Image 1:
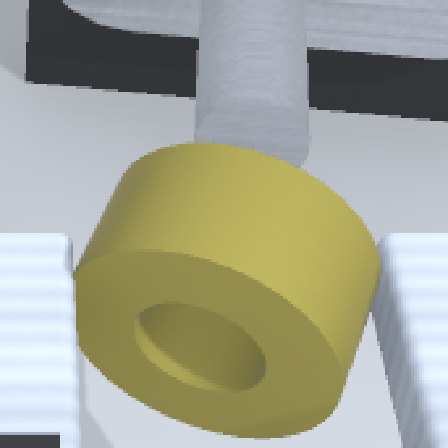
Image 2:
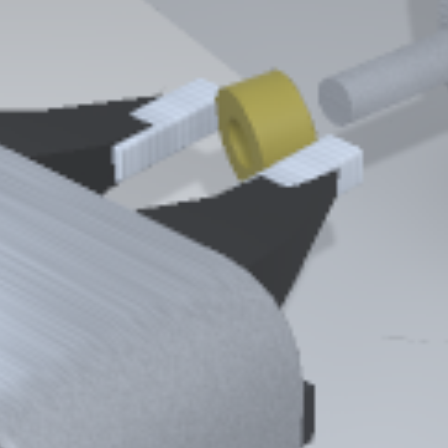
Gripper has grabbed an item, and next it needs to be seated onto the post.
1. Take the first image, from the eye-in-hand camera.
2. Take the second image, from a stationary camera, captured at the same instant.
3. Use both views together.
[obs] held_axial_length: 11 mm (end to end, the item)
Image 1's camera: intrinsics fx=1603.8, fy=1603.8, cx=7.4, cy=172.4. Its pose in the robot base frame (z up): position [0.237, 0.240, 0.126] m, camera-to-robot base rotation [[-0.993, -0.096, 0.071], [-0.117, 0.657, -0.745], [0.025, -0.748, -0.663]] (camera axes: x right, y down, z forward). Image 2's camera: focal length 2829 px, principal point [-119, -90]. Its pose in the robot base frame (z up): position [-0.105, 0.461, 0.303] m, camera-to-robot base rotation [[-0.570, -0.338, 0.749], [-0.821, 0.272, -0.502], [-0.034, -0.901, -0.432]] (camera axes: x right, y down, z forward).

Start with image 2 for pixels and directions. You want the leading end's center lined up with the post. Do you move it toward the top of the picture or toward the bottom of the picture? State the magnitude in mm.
up, 1 mm
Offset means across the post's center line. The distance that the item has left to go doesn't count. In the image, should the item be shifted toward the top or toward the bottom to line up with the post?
Toward the top
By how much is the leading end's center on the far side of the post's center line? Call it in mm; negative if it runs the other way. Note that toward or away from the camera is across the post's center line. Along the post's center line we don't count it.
1
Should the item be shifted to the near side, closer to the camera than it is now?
Yes
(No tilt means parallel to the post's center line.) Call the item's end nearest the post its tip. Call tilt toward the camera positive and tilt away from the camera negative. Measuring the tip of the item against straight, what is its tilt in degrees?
+18°
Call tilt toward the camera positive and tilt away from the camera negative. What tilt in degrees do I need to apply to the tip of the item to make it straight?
-18°
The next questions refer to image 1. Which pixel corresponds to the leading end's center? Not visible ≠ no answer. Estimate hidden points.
[244, 239]
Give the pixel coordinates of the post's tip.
[251, 144]
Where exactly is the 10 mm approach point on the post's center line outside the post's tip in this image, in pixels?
[251, 228]
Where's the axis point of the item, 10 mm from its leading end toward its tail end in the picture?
[203, 338]
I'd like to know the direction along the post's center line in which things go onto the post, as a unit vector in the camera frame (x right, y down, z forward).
[0.12, -0.66, 0.74]
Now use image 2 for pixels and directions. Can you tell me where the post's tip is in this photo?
[334, 102]
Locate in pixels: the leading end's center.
[294, 125]
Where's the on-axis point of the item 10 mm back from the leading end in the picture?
[245, 142]
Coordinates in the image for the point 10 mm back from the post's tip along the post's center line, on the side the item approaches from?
[294, 118]
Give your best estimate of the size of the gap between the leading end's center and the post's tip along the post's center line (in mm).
10 mm
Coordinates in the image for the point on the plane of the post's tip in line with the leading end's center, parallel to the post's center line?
[333, 108]
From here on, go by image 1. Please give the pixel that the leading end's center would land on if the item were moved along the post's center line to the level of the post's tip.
[245, 158]
